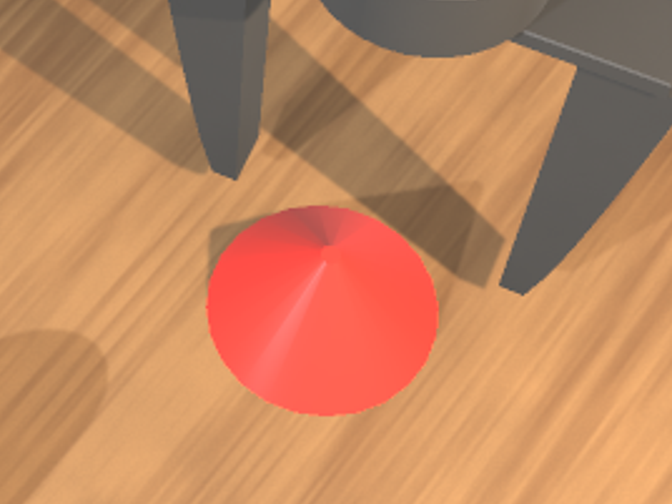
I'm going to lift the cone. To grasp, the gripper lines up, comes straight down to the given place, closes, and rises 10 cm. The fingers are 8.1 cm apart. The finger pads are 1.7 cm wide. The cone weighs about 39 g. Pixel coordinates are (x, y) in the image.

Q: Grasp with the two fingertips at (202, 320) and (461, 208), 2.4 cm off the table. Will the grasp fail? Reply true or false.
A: true
